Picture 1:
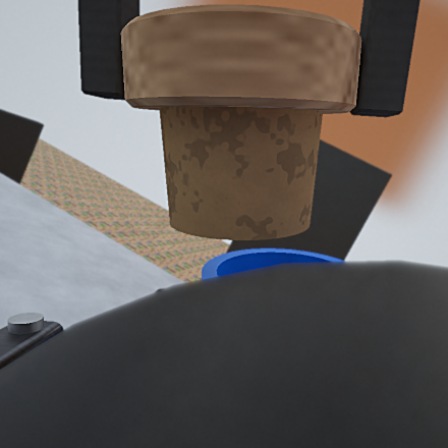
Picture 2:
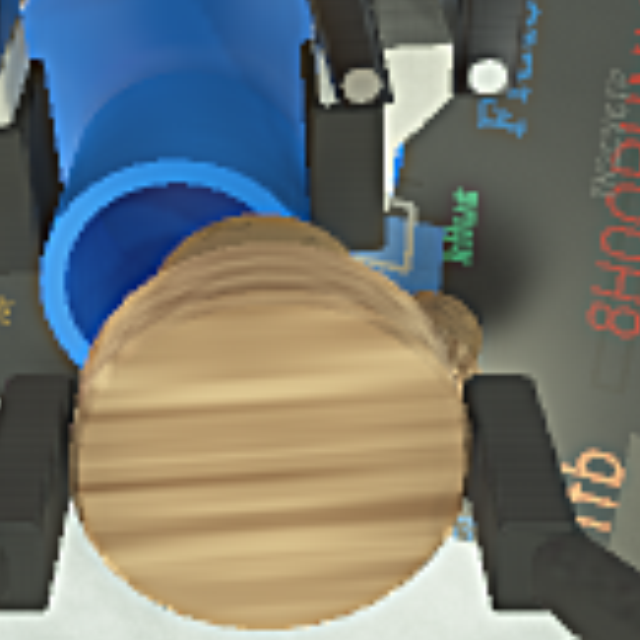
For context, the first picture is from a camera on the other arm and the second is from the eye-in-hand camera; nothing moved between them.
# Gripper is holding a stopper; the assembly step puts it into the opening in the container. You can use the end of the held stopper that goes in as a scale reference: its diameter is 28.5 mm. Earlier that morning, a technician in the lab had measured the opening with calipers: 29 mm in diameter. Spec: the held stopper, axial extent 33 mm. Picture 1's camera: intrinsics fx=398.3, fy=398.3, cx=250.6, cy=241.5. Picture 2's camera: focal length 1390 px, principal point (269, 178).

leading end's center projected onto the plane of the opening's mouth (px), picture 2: (259, 275)
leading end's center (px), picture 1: (240, 221)
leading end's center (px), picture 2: (259, 316)
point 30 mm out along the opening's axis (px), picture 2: (164, 420)
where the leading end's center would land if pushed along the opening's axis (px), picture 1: (237, 271)
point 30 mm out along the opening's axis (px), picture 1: (301, 119)
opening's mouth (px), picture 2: (179, 287)

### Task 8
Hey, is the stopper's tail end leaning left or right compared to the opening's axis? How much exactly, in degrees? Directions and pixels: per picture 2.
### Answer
2° right

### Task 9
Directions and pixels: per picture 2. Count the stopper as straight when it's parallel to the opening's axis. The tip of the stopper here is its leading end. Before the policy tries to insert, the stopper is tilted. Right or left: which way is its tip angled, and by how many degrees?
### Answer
Left, 2 degrees

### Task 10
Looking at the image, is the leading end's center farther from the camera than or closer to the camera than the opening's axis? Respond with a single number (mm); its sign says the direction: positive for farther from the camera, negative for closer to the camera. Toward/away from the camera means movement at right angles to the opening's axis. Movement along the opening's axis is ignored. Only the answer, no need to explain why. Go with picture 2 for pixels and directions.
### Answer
-2.3
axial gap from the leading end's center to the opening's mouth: 10.4 mm
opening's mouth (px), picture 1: (287, 273)
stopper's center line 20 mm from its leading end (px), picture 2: (266, 406)
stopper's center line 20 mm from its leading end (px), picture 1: (241, 113)

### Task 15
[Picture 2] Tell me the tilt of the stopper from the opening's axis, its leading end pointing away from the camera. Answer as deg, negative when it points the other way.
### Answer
+1

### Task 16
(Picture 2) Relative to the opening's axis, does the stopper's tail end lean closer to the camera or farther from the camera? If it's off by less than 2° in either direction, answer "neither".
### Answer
neither
